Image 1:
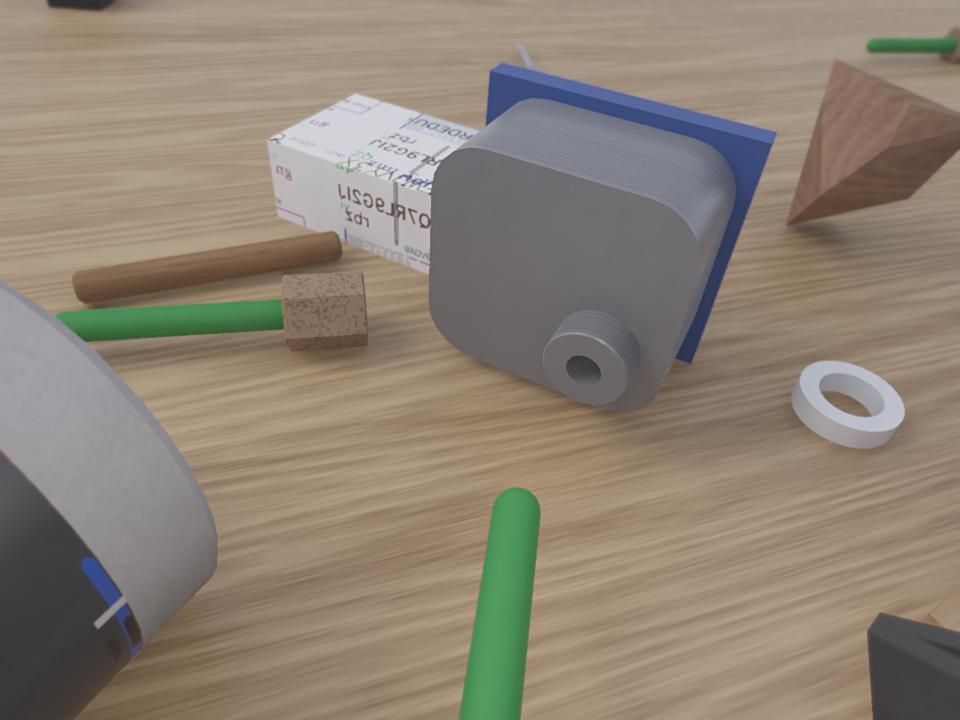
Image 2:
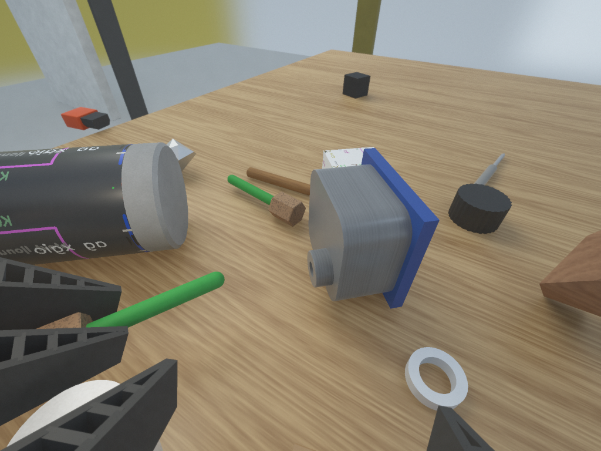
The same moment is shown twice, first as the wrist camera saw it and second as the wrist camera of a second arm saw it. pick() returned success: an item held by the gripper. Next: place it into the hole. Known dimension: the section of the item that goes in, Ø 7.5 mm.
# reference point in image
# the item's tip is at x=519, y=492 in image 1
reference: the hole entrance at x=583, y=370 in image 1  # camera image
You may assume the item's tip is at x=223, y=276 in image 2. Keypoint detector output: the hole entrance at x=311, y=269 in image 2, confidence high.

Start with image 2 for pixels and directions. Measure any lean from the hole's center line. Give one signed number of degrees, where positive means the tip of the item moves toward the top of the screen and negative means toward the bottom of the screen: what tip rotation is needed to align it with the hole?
-15.0

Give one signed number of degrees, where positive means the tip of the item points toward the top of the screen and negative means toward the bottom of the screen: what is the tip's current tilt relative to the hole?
15.0

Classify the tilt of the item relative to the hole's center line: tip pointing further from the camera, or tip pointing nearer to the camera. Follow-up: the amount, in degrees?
further, 12.1 degrees

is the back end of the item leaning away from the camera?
no

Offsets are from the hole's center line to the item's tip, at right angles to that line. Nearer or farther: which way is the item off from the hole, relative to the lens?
Nearer

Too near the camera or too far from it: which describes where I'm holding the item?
Too near the camera.
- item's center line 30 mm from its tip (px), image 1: x=494, y=683
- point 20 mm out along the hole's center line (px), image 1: x=545, y=432
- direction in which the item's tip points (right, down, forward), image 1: [0.15, -0.66, 0.73]
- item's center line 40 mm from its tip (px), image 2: x=127, y=317
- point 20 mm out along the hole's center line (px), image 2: x=272, y=275
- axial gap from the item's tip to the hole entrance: 41.9 mm
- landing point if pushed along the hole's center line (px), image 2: x=314, y=262
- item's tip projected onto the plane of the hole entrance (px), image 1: x=608, y=344
